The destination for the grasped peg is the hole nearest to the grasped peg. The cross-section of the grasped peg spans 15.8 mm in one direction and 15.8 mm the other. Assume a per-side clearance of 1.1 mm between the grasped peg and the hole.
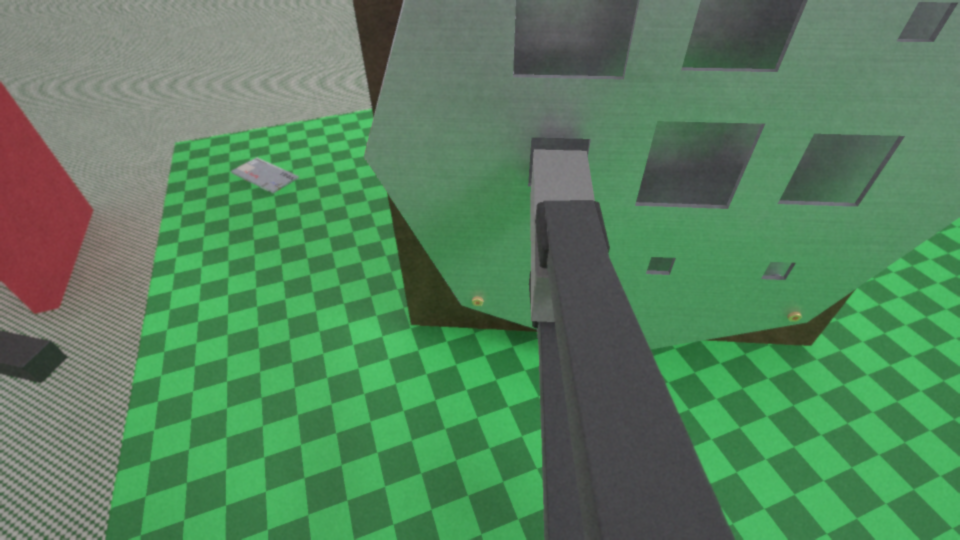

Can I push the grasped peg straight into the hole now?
Yes. It's lined up and straight, so slide it straight in.
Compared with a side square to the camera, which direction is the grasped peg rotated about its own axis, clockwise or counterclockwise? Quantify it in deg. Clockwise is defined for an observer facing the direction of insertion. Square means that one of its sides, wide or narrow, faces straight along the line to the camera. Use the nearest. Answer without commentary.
clockwise, 9°
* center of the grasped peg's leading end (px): (557,172)
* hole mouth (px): (558,163)
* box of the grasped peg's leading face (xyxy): [530, 148, 586, 193]
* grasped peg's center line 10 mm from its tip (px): (558,190)
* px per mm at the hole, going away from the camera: 2.7
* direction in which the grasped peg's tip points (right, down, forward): [0.08, -0.70, 0.71]
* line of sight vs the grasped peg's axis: 33°
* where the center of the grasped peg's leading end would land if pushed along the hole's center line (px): (557,165)
